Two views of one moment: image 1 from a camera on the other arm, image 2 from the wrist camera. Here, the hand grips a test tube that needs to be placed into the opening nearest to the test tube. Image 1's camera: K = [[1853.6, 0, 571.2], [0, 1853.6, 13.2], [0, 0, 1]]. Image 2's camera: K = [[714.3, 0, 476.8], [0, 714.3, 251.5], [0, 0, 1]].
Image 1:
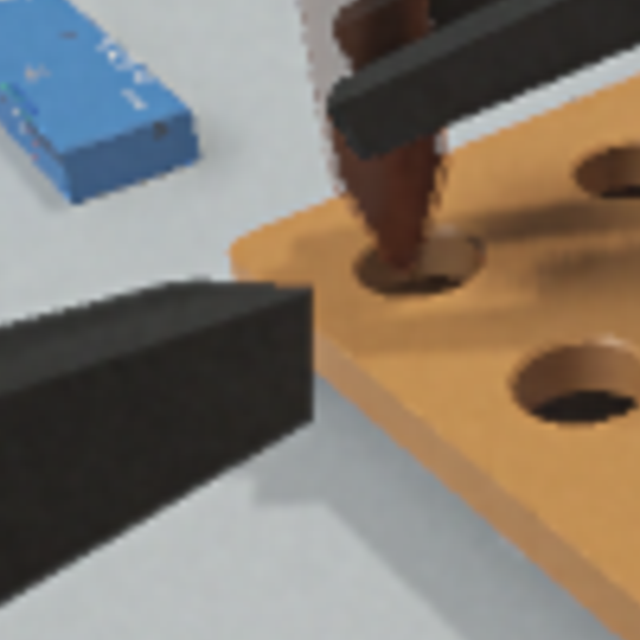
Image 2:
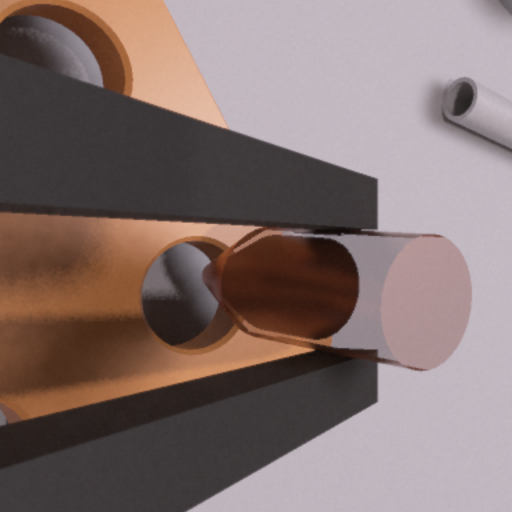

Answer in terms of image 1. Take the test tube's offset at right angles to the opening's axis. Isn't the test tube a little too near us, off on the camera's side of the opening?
Yes
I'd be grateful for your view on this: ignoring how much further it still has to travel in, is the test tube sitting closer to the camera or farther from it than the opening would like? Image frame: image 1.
closer
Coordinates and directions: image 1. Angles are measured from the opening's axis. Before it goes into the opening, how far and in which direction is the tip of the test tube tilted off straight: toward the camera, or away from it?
3° toward the camera
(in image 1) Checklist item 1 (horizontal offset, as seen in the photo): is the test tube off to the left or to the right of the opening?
Left
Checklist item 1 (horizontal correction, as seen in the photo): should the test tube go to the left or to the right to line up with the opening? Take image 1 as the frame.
Right
